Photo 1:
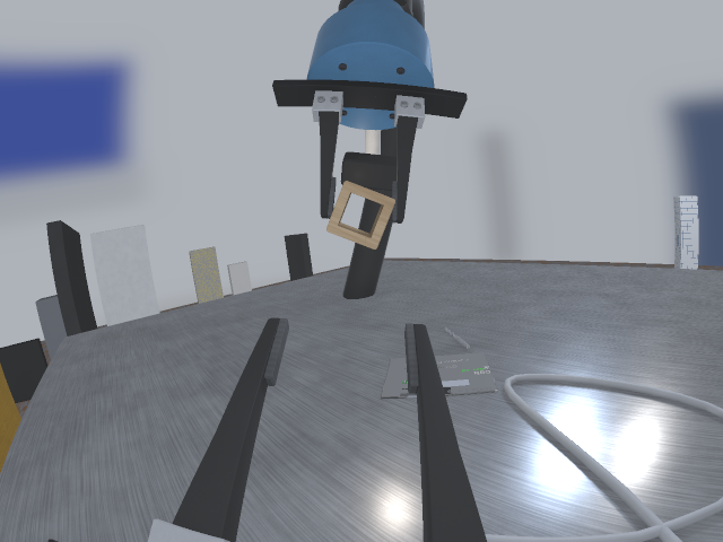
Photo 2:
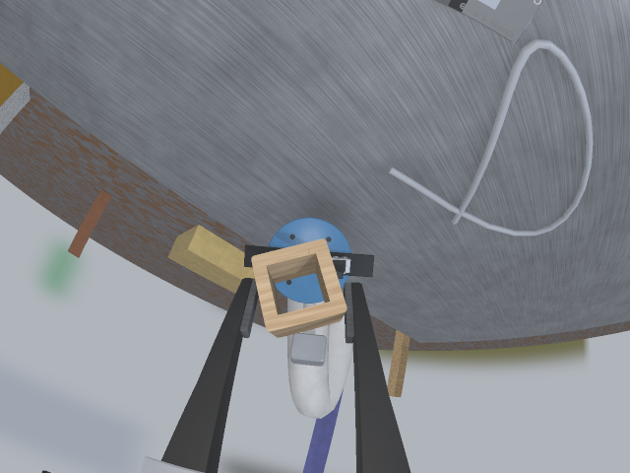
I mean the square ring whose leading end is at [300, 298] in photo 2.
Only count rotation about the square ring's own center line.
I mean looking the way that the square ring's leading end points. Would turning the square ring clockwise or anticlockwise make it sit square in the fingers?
Clockwise

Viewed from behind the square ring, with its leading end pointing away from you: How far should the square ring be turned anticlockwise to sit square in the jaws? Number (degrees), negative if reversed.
-18

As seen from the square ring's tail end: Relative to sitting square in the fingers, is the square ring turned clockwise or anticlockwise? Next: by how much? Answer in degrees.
Anticlockwise, 18 degrees

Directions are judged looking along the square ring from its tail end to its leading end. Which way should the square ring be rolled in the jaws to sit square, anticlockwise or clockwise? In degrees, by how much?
Clockwise, 18 degrees
